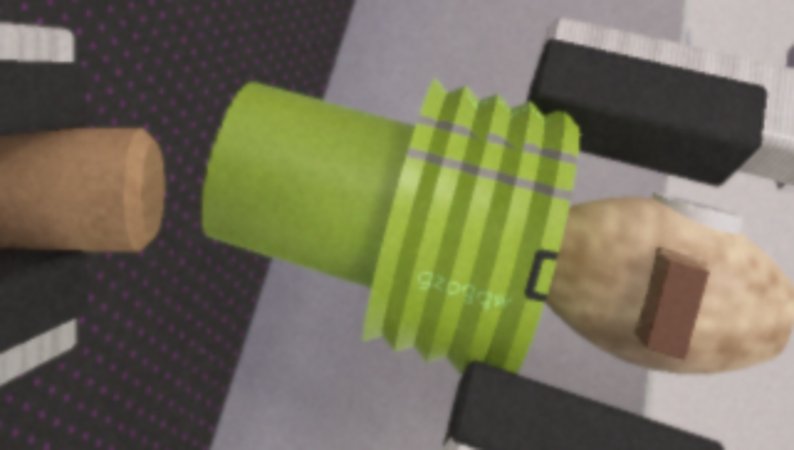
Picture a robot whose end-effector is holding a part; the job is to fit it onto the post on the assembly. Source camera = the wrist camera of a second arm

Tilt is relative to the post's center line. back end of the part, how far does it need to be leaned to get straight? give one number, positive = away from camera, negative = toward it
+6°

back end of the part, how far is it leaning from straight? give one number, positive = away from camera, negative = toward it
-6°

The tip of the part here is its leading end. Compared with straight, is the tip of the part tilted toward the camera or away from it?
The tip is tilted 6° away from the camera.

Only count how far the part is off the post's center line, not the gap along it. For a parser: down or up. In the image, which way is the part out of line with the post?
up

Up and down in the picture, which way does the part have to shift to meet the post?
Down

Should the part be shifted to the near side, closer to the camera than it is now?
Yes

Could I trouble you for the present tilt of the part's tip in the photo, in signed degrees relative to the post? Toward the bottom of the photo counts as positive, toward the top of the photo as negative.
-16°
